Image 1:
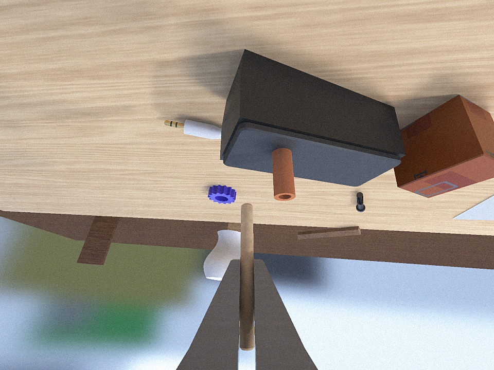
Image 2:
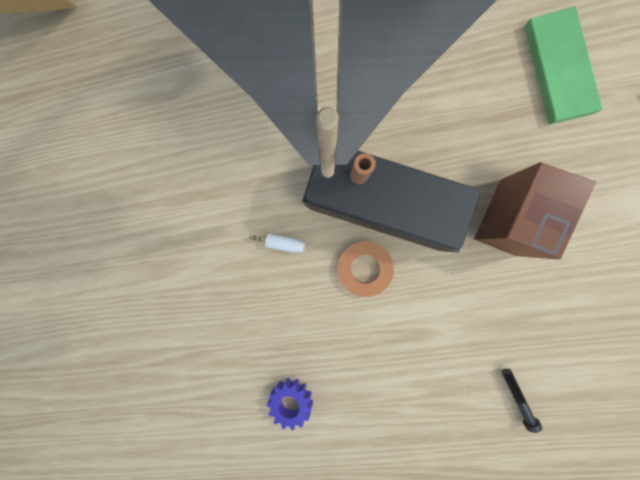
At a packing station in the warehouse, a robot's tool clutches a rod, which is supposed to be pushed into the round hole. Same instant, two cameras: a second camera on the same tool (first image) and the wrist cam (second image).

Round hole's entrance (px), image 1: (284, 197)
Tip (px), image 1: (246, 204)
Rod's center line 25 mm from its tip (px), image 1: (246, 261)
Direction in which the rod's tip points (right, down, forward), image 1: [0.00, -0.91, 0.41]
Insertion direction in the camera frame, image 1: [0.00, -0.91, 0.41]
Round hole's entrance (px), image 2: (364, 163)
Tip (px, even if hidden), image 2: (327, 171)
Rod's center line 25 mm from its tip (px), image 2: (327, 154)
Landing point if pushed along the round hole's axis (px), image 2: (327, 173)
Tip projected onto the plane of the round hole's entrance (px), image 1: (246, 200)
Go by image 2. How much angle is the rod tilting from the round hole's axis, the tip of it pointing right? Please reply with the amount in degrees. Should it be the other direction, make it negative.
0
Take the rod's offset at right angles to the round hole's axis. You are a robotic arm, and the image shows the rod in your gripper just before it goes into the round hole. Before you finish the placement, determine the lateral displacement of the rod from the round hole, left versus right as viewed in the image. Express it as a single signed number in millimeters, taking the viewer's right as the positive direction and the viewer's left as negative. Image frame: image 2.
-16.8 mm
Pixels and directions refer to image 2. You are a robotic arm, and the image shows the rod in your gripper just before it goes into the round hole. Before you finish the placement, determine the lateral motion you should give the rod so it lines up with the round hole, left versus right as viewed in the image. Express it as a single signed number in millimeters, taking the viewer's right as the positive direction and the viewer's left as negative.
+16.8 mm
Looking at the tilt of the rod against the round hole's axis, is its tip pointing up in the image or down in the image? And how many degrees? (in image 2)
0 degrees
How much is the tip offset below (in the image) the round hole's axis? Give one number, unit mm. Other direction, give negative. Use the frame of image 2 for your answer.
4.0
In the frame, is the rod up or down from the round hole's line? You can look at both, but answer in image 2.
It's down from the line in the frame.
